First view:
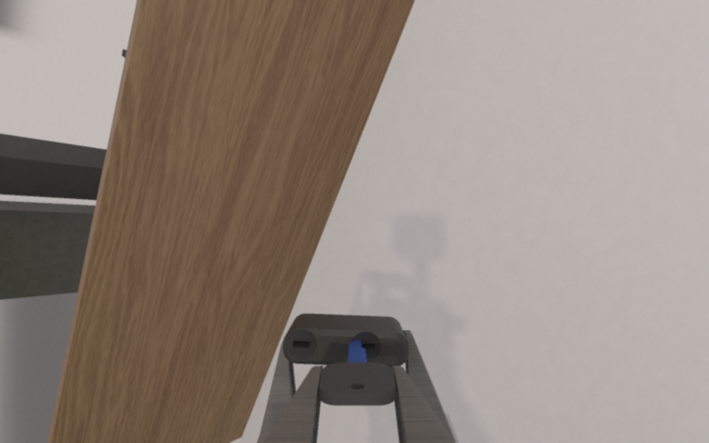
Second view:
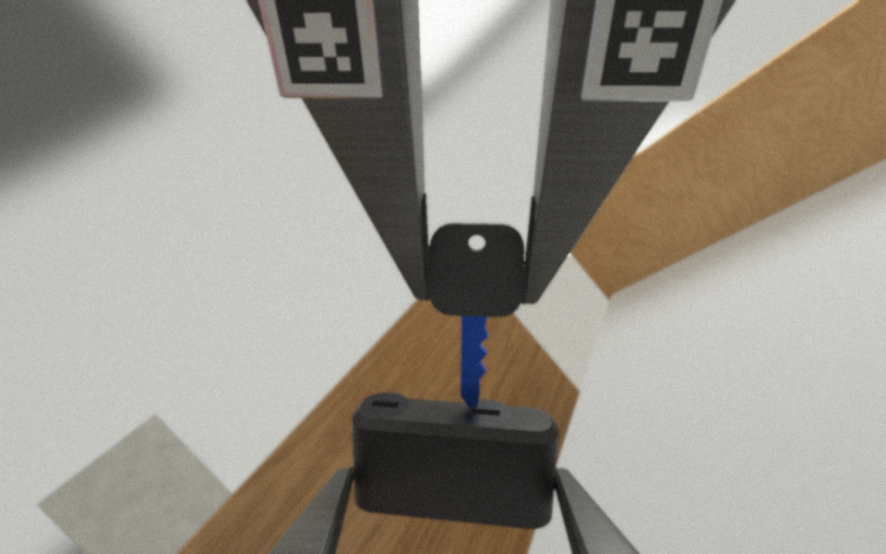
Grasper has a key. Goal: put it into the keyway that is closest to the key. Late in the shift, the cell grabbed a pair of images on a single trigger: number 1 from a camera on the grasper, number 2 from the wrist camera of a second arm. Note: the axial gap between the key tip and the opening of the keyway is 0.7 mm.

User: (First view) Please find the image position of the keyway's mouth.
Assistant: (365, 346)

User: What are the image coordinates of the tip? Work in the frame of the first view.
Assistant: (357, 343)

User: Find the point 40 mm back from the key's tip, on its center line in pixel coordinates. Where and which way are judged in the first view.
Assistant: (357, 388)

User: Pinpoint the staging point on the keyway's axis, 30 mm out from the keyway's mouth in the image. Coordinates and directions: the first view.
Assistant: (368, 379)

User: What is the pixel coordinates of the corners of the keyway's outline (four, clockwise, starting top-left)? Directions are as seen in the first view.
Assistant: (357, 343), (374, 343), (374, 350), (356, 350)

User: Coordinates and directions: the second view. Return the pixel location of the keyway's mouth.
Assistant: (486, 412)

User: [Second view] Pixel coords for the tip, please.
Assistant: (473, 405)

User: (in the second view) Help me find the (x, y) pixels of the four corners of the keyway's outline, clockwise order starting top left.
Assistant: (472, 408), (500, 410), (499, 416), (472, 414)

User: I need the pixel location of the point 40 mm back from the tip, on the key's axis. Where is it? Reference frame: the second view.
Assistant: (476, 253)

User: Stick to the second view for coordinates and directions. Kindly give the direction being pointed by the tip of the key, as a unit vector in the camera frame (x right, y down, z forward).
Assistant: [-0.01, 0.98, 0.22]

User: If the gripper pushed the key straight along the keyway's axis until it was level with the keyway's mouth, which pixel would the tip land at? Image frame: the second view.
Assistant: (473, 407)

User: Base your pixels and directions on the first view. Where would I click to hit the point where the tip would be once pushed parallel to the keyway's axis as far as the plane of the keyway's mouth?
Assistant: (357, 342)

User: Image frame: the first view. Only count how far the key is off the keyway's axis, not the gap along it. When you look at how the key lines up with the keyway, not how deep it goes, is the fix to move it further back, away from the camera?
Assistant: Yes

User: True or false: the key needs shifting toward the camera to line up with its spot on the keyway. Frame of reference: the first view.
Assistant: False

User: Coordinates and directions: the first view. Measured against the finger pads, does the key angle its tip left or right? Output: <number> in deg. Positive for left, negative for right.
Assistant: -1

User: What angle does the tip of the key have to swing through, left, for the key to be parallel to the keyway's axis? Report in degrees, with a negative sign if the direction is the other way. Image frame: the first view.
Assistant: +1

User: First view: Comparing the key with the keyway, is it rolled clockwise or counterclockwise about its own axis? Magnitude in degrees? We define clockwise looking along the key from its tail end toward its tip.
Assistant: counterclockwise, 2 degrees

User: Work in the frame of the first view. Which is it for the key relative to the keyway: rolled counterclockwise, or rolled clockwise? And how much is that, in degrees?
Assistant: counterclockwise, 2 degrees

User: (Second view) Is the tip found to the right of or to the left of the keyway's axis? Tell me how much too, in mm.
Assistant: left, 3.4 mm
